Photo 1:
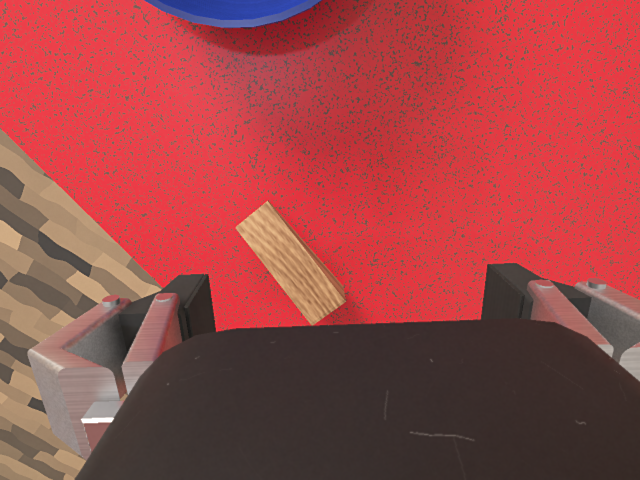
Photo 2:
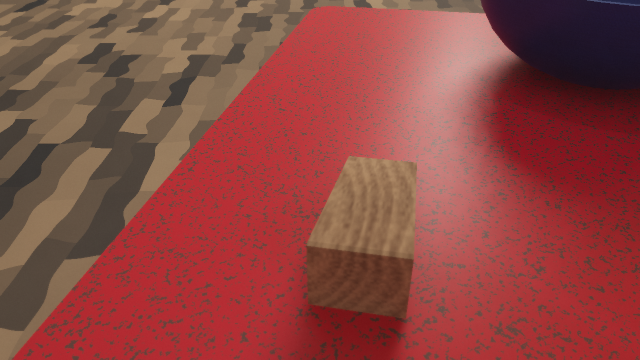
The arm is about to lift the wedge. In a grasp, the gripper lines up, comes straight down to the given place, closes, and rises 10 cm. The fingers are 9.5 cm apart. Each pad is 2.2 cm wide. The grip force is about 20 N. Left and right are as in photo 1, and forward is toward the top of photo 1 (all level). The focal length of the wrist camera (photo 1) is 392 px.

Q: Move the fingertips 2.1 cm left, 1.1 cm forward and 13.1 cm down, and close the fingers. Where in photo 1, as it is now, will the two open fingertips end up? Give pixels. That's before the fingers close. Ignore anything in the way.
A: [227, 192] and [372, 187]

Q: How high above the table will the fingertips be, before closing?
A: 0.2 cm

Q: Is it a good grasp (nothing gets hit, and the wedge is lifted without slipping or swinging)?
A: No.
